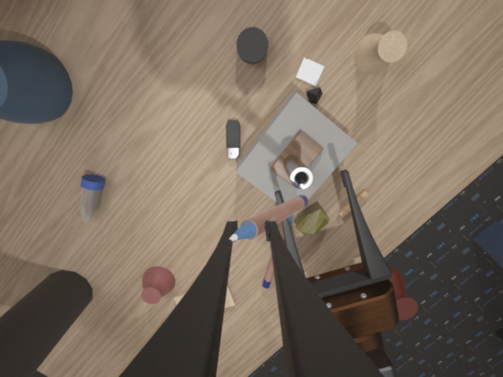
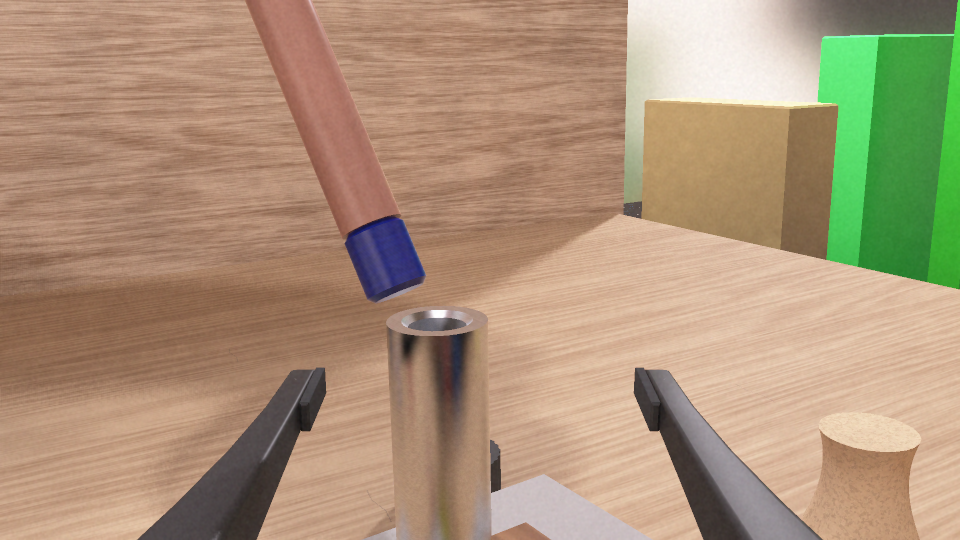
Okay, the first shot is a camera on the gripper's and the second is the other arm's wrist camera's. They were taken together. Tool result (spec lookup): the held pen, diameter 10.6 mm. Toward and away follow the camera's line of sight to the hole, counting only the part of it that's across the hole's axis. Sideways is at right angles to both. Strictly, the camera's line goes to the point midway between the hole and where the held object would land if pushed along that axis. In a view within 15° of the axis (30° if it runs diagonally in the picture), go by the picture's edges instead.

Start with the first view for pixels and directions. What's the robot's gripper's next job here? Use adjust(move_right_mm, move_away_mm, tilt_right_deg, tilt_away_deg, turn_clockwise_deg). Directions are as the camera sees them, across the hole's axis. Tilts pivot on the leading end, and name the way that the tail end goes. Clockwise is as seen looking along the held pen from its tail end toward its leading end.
adjust(8.6, -14.7, 17, 22, 0)
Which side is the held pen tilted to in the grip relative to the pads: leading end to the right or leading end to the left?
right
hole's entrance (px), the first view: (301, 178)
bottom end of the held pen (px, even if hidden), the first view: (302, 200)
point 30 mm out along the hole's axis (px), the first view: (308, 188)
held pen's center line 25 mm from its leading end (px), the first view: (293, 205)
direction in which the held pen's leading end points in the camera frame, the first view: [0.44, -0.11, 0.89]
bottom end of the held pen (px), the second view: (399, 293)
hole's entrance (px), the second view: (437, 320)
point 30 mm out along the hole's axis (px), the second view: (431, 159)
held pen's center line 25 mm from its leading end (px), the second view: (342, 156)
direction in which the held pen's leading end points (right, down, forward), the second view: [0.39, 0.92, -0.07]
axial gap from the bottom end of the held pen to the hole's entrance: 10 mm
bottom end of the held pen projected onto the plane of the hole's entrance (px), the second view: (401, 349)
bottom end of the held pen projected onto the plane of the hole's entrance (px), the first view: (300, 197)
